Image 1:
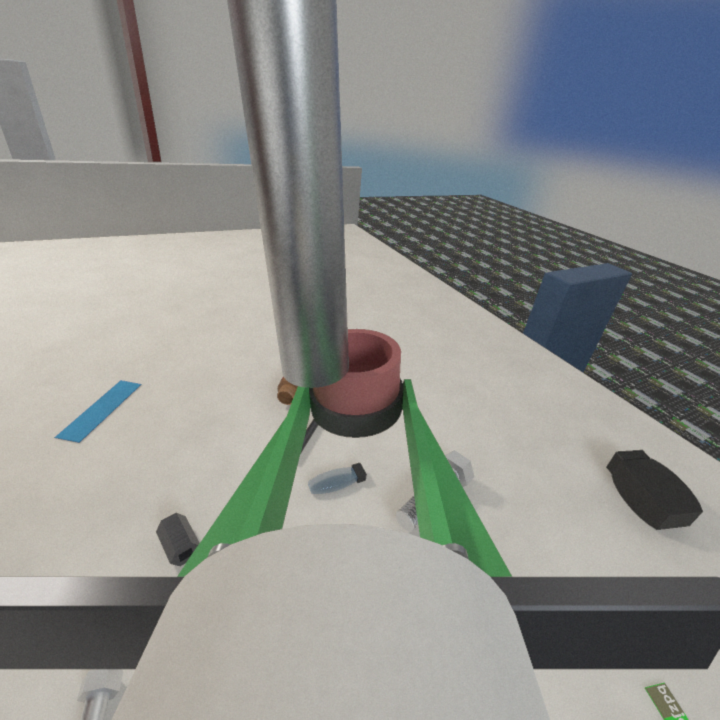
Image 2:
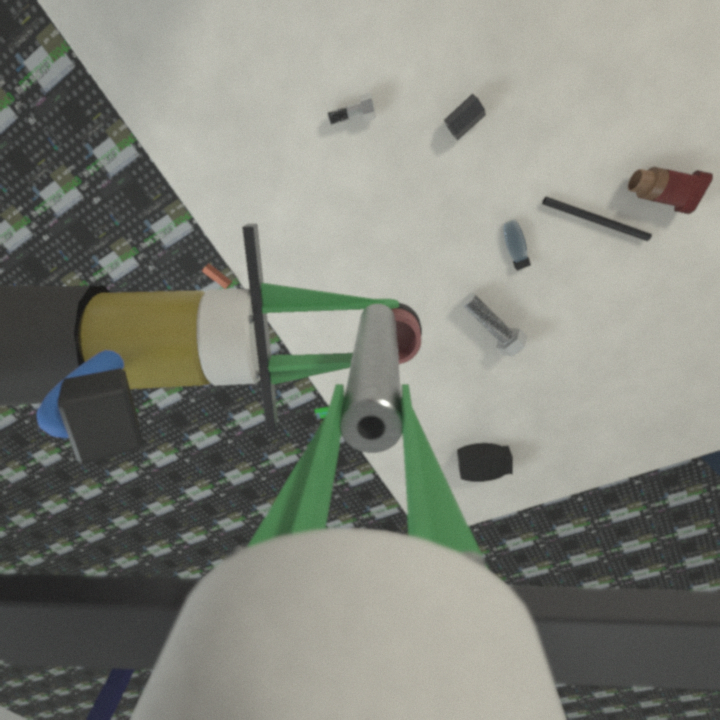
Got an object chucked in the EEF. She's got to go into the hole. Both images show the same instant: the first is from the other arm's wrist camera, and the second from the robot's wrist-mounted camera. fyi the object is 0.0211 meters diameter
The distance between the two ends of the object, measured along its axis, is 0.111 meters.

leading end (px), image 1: (315, 367)
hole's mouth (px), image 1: (355, 351)
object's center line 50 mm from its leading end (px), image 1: (300, 201)
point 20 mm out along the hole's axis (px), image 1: (354, 297)
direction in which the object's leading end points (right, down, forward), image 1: [0.00, 0.84, 0.55]
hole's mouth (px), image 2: (395, 340)
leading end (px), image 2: (377, 321)
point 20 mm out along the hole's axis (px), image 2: (396, 354)
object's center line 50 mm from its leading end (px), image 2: (375, 355)
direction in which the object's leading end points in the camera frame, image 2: [0.04, -0.40, 0.92]
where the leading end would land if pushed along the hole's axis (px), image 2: (377, 321)
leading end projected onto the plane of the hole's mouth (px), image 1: (315, 369)
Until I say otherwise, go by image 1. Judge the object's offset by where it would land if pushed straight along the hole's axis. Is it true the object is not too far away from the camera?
Yes
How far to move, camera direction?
9.5 mm away from the camera.
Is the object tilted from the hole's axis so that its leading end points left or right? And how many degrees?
0.0 degrees
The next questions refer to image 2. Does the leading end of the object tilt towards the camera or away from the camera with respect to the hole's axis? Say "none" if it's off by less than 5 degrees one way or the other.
none
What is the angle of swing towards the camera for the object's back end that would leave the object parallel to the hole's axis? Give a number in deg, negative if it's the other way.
0.0
